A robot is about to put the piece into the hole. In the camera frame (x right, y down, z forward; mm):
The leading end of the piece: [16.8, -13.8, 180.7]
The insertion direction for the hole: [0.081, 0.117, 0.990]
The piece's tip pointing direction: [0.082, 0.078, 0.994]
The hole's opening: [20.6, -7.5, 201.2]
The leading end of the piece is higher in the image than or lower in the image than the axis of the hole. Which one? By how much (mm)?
higher, 3.8 mm

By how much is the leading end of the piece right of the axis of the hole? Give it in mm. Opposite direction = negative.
-2.1

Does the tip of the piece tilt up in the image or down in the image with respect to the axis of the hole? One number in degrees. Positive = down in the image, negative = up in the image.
-2
